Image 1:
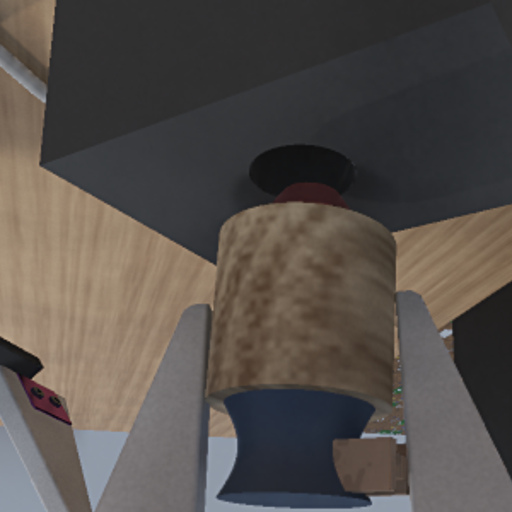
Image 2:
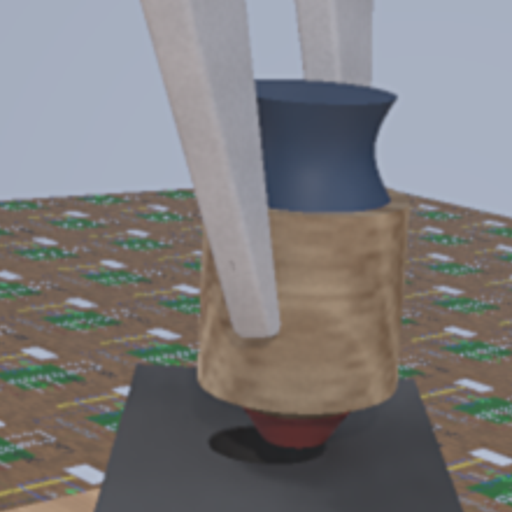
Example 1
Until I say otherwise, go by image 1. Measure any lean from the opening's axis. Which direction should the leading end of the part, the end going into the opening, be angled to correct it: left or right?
left
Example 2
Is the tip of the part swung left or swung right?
It's swung right.
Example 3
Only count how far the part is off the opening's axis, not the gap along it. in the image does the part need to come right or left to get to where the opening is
left
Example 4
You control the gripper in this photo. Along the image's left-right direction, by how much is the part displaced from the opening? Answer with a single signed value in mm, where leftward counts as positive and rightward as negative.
-1.4 mm
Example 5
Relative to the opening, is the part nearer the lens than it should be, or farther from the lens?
Farther
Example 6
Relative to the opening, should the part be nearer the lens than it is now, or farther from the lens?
Nearer
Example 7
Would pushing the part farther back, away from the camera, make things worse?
Yes
